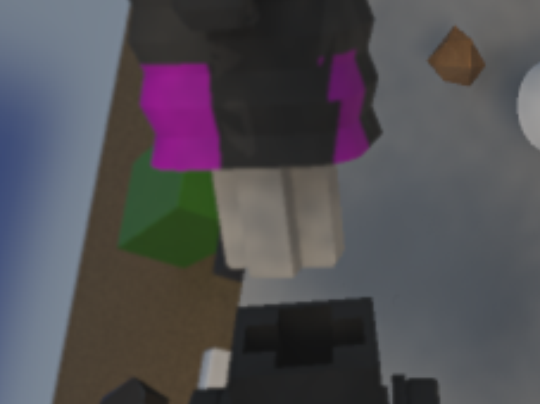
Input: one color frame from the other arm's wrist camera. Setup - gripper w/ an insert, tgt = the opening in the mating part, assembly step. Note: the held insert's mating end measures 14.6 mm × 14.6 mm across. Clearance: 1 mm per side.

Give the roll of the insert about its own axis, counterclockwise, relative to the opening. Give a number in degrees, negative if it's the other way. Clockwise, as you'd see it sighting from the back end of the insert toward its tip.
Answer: -13
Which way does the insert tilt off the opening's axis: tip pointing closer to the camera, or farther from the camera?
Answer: Closer
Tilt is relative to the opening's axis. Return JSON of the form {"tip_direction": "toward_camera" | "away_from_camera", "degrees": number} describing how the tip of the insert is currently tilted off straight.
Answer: {"tip_direction": "toward_camera", "degrees": 8}
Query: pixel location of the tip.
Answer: (286, 261)
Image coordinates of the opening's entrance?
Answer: (304, 334)
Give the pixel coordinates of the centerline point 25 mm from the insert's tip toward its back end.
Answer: (261, 58)
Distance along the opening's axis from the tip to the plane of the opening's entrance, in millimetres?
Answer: 11 mm
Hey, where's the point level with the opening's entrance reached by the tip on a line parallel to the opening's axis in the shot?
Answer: (296, 333)
